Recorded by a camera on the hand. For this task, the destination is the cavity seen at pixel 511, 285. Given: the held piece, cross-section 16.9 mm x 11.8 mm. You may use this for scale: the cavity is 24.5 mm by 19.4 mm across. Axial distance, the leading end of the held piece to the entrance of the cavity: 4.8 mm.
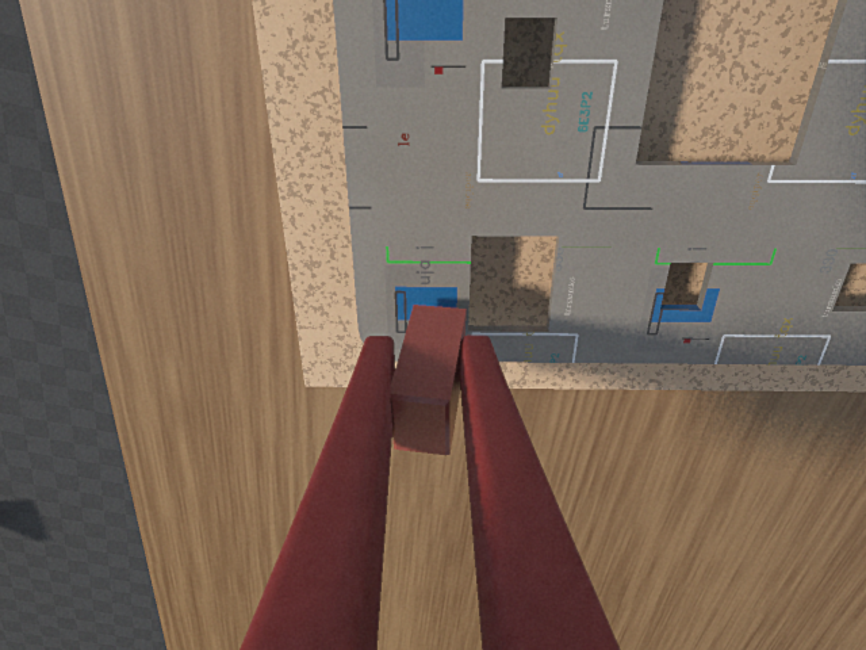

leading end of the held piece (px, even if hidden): (440, 332)
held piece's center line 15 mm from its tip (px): (430, 378)
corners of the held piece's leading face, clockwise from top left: (418, 305), (462, 309), (461, 358), (420, 354)
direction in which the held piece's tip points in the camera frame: [0.15, -0.65, 0.74]
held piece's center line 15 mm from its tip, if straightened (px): (440, 369)
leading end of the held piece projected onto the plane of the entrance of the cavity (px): (440, 322)

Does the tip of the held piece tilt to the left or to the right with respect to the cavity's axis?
right

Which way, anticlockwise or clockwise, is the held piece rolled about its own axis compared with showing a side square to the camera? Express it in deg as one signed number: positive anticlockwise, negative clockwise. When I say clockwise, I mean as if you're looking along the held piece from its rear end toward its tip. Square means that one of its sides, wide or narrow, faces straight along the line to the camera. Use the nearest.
10

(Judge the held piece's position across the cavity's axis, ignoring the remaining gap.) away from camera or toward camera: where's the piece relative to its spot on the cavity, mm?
away from camera, 7.9 mm

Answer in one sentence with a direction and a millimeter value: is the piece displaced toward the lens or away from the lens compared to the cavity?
It is displaced 7.9 mm away from the lens.

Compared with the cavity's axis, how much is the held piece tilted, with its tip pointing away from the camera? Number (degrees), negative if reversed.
-10

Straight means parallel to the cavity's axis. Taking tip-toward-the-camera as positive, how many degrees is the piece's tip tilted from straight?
10 degrees
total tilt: 13°
